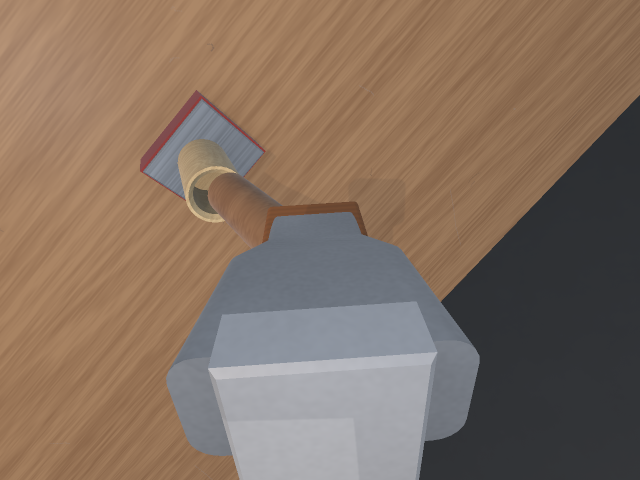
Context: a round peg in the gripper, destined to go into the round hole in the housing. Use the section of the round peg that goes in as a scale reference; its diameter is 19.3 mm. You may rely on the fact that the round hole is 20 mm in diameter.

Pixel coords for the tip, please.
(229, 193)
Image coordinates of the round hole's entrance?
(216, 195)
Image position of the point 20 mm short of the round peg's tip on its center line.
(246, 208)
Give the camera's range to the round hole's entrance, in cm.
17.5 cm
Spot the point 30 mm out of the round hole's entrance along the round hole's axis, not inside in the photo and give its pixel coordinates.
(228, 223)
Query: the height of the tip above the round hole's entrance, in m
0.002
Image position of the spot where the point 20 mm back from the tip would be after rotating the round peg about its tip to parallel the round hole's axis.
(238, 211)
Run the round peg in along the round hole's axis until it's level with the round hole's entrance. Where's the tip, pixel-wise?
(228, 192)
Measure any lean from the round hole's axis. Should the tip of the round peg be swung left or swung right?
It should be swung right.
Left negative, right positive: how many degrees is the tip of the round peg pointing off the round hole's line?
-10°
